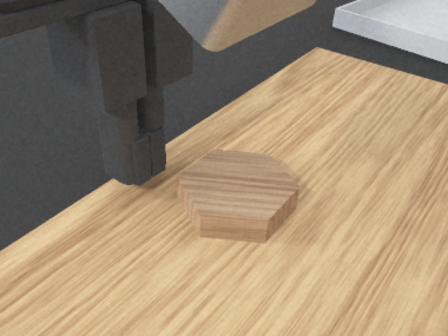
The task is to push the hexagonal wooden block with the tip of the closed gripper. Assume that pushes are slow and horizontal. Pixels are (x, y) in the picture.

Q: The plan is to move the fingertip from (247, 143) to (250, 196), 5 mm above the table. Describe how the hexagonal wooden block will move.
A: It slides, and turns clockwise by about 20° (seen from above).
